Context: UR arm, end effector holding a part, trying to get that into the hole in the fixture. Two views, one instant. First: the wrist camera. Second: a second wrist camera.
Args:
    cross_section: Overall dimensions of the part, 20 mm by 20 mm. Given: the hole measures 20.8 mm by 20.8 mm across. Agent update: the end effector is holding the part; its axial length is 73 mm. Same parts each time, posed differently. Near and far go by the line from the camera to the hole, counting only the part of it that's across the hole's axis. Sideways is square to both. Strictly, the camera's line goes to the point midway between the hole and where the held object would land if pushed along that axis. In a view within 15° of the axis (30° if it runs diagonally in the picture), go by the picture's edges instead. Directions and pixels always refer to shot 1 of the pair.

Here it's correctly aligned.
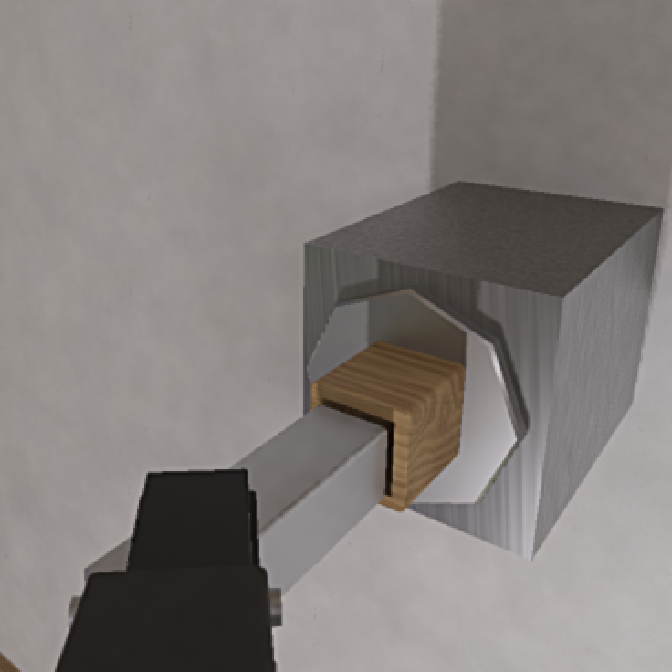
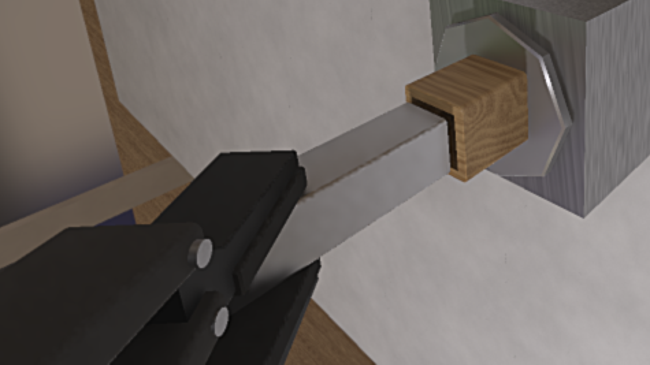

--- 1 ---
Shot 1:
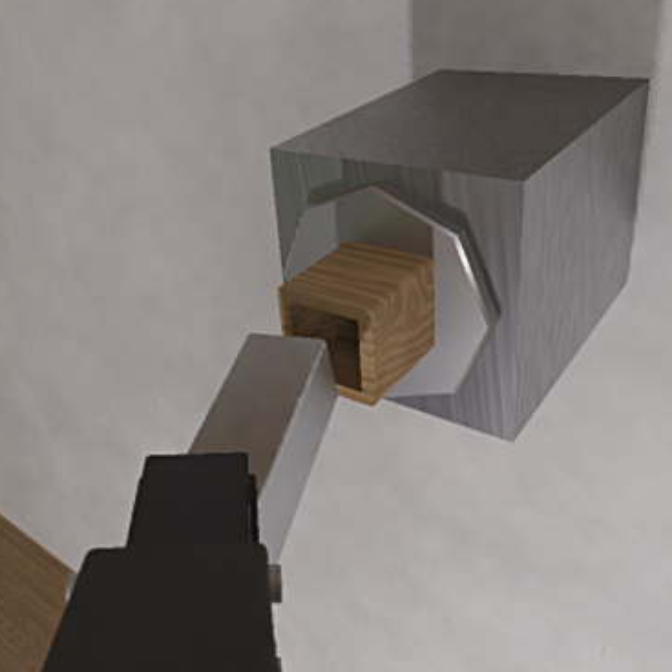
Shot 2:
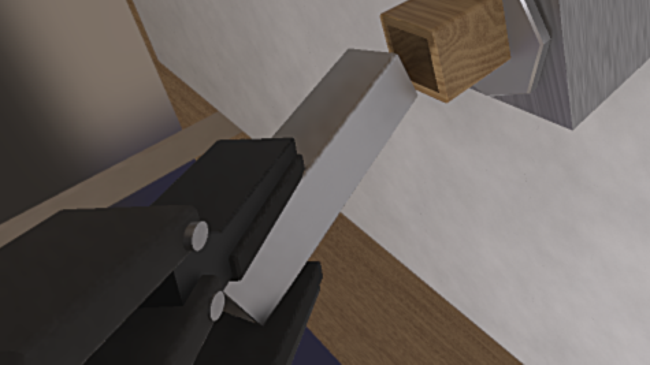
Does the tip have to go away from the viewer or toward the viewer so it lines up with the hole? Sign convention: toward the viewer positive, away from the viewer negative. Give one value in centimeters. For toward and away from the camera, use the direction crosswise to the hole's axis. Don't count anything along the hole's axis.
+0.1
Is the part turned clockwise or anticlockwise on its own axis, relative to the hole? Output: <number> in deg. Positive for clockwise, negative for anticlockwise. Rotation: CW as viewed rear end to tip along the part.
0
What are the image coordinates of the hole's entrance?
[324, 346]
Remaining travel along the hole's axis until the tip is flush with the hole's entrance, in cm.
1.1 cm

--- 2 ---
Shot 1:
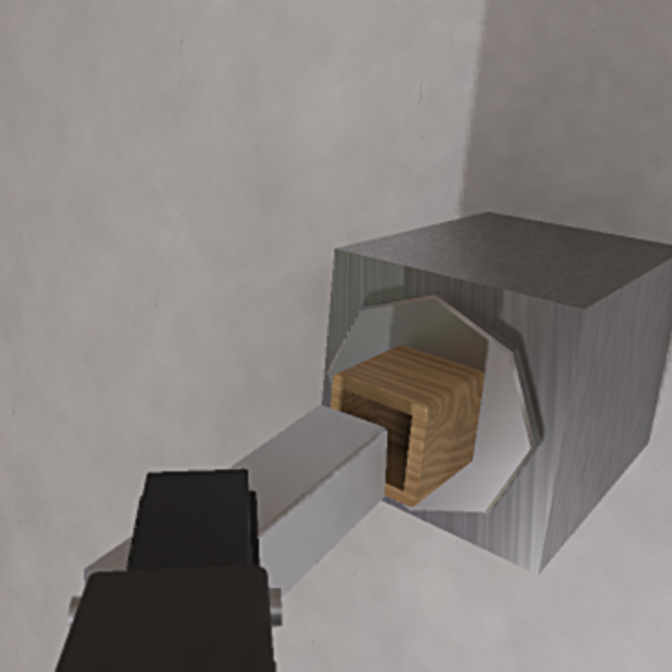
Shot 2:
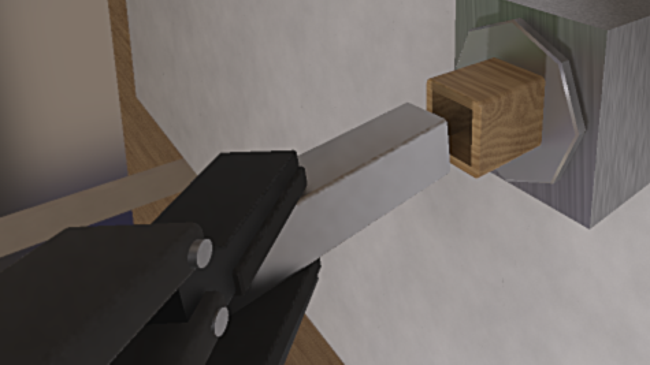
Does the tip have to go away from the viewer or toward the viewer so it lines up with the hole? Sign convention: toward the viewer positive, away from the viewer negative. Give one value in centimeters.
0.0
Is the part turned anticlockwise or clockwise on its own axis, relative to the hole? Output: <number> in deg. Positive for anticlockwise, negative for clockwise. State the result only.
+1
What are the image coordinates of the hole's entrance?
[372, 439]
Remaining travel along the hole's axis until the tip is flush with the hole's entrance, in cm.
1.0 cm

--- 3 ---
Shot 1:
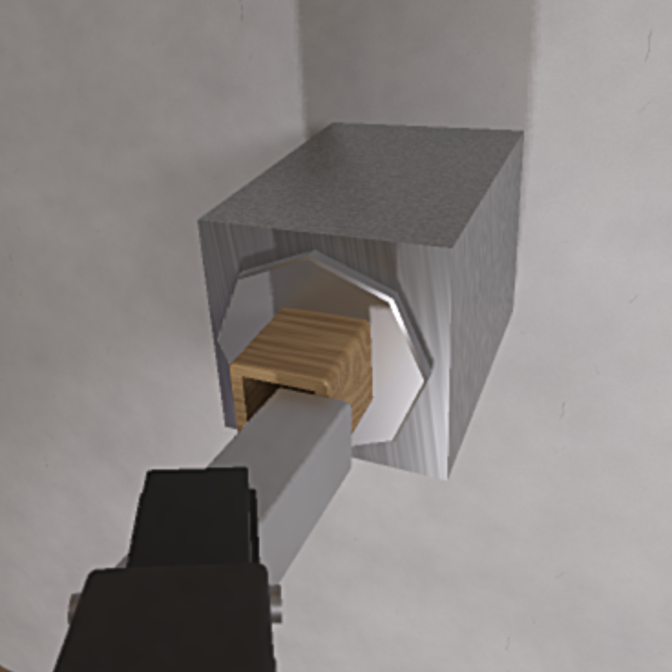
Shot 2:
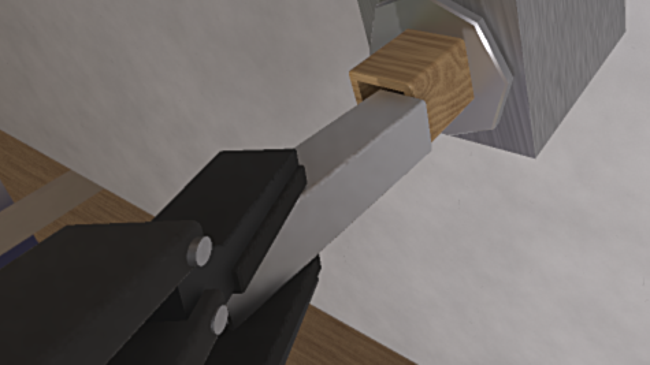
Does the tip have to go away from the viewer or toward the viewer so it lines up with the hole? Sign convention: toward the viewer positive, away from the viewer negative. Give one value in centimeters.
-0.6
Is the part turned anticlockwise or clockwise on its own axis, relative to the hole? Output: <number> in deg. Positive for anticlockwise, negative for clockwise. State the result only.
0
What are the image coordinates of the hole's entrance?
[280, 416]
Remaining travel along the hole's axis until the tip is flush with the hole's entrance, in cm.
0.2 cm
